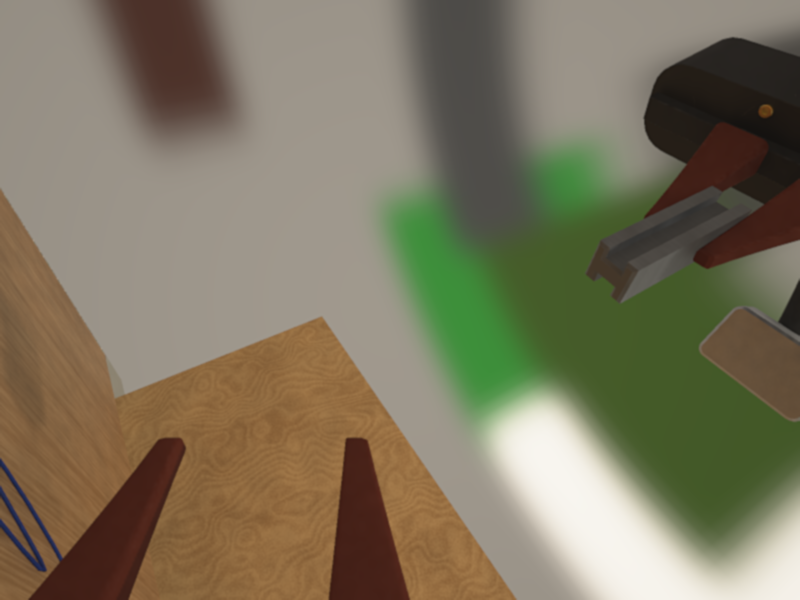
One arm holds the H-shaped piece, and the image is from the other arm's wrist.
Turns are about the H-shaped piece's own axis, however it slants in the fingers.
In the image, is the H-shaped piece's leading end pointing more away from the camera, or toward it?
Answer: toward
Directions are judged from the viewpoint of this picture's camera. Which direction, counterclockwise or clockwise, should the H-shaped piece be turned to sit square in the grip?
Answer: counterclockwise
